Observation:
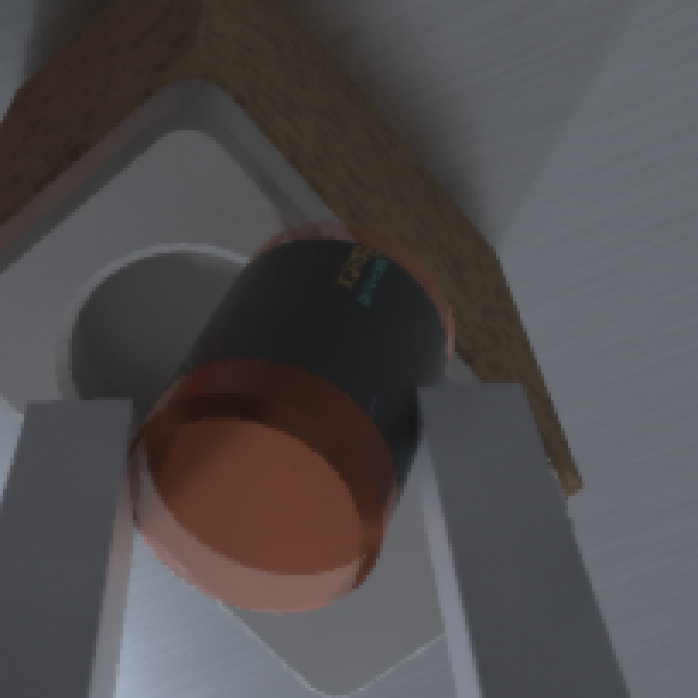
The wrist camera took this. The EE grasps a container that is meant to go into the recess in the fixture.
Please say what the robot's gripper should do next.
Tilt the container's back end 17° right and 5° closer to the camera, pivoting on its leading end. Move the container 0.0223 m left and 0.0125 m farther from the camera. Then guide it straight in.
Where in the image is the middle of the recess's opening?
(186, 366)
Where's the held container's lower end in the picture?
(345, 317)
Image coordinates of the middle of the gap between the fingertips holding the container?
(276, 435)
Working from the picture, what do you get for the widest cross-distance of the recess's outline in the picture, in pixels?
236
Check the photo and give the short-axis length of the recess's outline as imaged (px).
209
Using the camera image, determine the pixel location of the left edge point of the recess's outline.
(68, 368)
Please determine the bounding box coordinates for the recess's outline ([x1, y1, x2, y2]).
[68, 257, 304, 467]
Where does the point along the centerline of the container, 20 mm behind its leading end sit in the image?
(306, 395)
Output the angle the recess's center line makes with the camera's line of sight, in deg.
27
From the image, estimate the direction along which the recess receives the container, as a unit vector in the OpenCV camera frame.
[-0.01, -0.49, 0.87]
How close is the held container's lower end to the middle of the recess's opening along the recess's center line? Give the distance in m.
0.0107 m
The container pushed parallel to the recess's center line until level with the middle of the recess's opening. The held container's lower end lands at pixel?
(341, 285)
